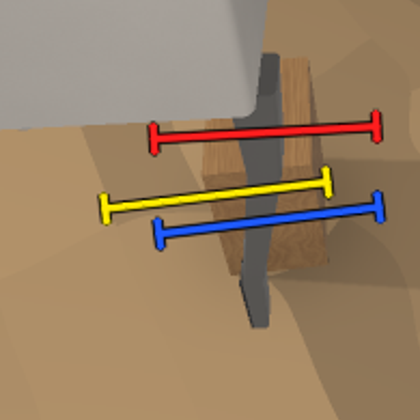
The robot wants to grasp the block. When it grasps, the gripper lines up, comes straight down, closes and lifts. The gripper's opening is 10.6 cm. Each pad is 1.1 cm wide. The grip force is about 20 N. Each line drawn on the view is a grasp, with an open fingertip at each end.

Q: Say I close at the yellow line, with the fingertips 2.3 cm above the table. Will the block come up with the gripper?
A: Yes
